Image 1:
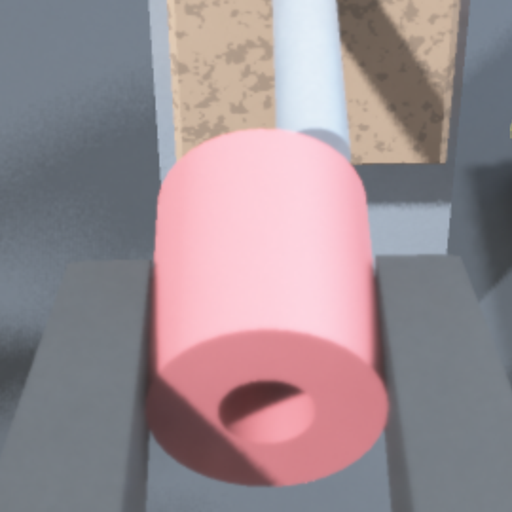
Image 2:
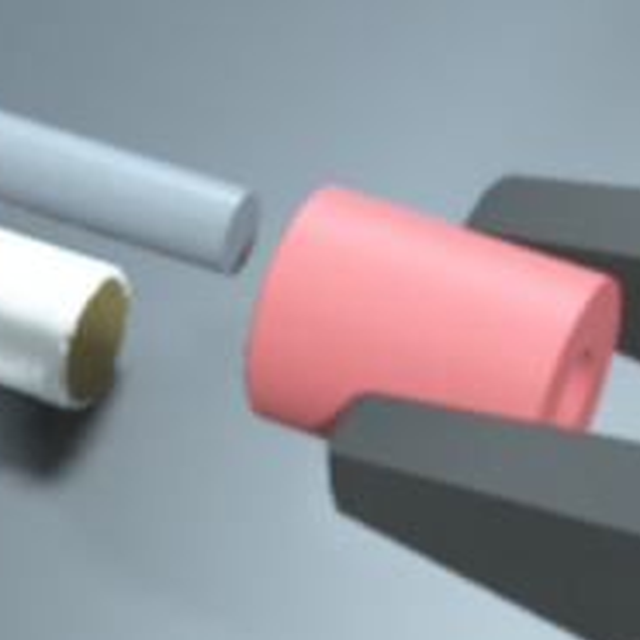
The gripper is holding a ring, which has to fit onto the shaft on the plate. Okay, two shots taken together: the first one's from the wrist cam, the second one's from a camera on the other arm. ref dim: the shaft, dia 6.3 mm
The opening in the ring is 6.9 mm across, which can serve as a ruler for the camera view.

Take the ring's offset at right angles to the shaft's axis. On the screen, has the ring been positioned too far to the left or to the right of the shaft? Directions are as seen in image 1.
It has been positioned too far to the left.

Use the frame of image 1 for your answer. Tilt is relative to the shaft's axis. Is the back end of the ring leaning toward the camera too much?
No

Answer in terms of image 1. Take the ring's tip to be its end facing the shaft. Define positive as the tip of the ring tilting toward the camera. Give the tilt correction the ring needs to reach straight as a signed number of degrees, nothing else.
-1.7

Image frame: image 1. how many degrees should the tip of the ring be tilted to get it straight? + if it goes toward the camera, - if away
-1.7°
